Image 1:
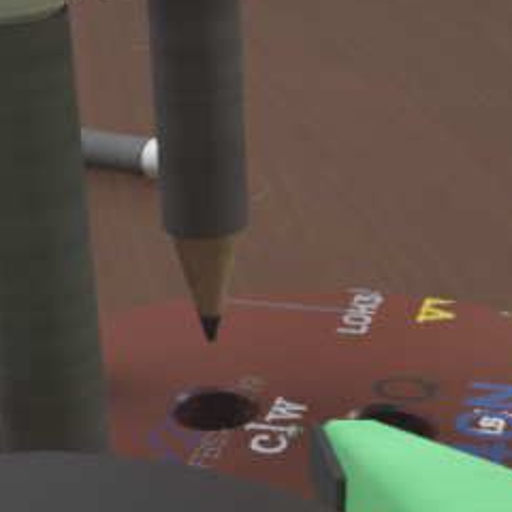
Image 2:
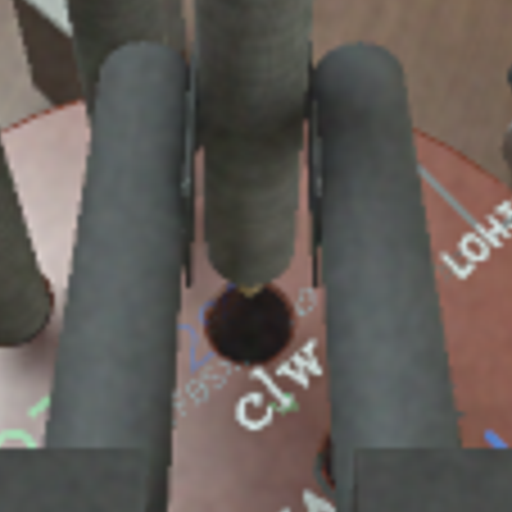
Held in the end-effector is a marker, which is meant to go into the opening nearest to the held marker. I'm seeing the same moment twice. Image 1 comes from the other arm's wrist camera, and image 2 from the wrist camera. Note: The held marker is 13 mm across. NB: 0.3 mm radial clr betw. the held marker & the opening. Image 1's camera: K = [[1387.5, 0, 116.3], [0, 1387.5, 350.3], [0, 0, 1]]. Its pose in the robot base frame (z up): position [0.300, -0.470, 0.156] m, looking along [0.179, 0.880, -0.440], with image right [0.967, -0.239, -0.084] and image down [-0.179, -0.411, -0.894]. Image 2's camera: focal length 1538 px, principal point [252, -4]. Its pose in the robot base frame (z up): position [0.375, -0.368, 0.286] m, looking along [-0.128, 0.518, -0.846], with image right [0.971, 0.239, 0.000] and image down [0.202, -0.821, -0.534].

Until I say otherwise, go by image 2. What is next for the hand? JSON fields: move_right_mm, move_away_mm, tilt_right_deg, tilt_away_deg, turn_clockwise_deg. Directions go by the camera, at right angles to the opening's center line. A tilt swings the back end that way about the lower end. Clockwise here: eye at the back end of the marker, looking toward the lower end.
{"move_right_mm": 0.0, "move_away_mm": 0.1, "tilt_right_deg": 0, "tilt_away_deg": 0, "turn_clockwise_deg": 0}
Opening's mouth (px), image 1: [215, 407]
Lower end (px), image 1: [211, 339]
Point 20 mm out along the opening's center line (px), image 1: [208, 293]
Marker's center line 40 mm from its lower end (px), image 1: [198, 88]
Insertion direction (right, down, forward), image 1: [0.08, 0.89, 0.44]
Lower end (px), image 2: [249, 294]
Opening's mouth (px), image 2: [249, 322]
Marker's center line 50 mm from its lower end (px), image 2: [251, 147]
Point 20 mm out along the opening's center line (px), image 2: [249, 274]
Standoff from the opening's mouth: 12 mm
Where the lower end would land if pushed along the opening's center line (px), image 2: [249, 322]
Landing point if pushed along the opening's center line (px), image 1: [215, 407]
